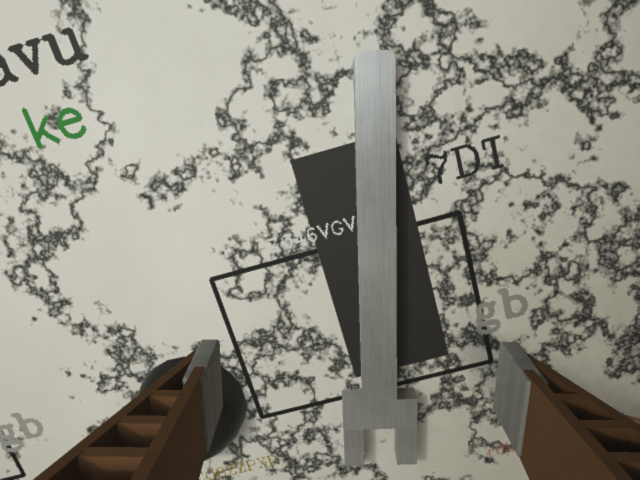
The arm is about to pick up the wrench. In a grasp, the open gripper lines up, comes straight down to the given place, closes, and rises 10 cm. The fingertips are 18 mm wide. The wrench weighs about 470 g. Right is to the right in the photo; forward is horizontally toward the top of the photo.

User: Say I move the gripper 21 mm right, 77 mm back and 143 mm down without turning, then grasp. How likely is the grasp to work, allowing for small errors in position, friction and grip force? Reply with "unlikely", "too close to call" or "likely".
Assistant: likely
